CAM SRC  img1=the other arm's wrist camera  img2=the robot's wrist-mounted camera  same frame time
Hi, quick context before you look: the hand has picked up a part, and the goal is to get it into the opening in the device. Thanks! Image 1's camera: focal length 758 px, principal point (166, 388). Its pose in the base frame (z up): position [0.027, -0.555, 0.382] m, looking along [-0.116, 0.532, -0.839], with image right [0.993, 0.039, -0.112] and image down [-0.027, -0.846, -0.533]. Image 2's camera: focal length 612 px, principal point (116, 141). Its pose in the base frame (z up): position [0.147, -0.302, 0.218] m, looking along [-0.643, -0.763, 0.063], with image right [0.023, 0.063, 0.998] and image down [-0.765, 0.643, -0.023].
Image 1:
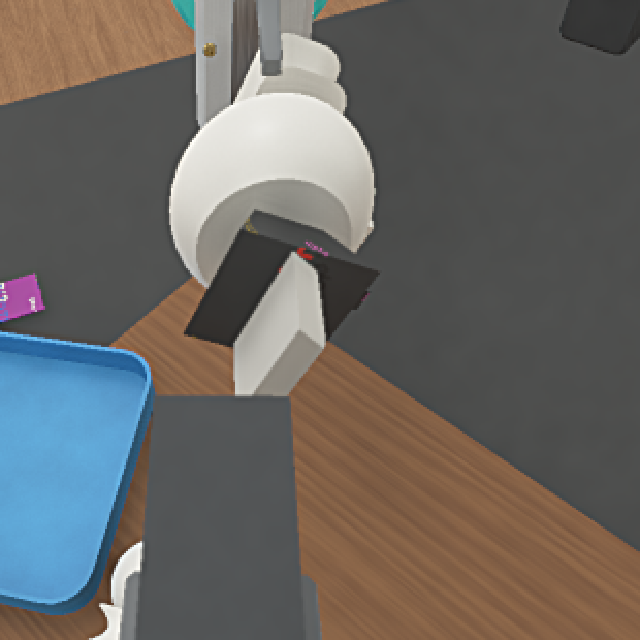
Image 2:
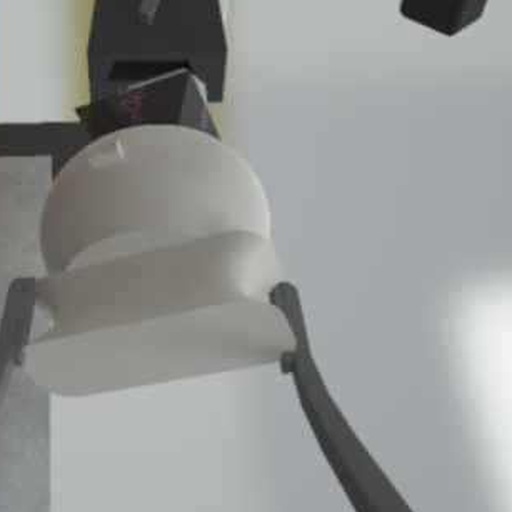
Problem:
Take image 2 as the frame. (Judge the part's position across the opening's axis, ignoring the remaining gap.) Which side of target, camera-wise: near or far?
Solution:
Near.
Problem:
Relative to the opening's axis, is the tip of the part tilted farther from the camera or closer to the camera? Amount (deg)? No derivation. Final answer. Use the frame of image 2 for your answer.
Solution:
1° closer
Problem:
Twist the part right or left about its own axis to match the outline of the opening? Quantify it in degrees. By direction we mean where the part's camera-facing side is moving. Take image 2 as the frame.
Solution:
22° right
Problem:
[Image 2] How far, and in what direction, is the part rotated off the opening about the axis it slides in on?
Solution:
22 degrees counterclockwise
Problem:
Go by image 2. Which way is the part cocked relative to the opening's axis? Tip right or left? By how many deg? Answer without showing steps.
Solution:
0°
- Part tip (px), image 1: (281, 378)
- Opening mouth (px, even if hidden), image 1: (238, 477)
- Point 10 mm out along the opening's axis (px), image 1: (238, 435)
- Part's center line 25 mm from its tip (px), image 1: (276, 297)
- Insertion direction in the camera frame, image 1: [-0.05, 0.78, -0.62]
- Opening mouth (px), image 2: (151, 70)
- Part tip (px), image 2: (152, 88)
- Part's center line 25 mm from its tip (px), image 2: (152, 138)
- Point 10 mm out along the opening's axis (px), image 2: (151, 86)
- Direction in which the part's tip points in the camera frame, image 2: [0.05, -0.65, 0.76]
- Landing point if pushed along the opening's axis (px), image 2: (153, 48)
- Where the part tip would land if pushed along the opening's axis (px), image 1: (287, 476)
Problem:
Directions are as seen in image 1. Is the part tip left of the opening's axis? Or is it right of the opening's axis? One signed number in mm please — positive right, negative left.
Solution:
9.5
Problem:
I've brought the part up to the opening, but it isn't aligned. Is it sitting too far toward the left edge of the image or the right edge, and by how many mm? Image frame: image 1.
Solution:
The right edge, 9.5 mm
